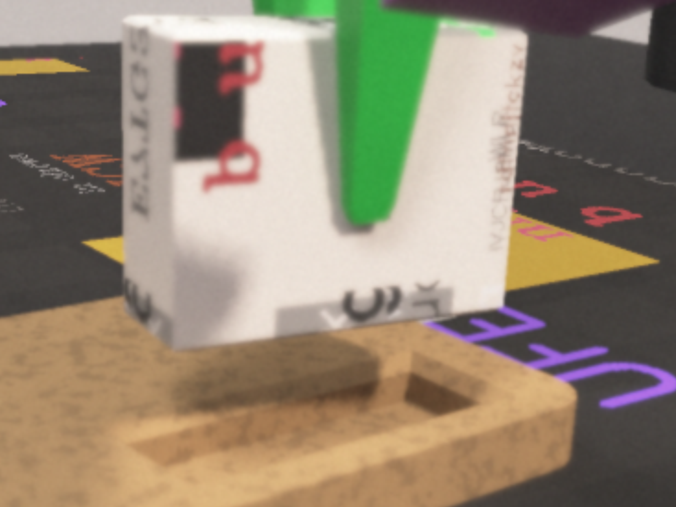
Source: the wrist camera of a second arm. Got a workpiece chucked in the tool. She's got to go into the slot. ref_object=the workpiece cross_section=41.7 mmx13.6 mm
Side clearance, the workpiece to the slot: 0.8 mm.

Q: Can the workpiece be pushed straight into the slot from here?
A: No. Roll the workpiece 10° anticlockwise, as seen from its top. Then push it straight in.
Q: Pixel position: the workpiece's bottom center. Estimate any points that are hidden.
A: (319, 313)
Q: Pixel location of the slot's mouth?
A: (317, 409)
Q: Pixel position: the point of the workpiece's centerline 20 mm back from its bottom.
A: (327, 139)
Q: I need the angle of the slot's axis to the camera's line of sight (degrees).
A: 68
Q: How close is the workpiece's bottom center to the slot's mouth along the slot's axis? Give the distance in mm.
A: 12 mm
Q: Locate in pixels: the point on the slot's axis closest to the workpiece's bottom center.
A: (321, 314)
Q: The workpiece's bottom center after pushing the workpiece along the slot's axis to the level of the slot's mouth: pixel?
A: (315, 408)
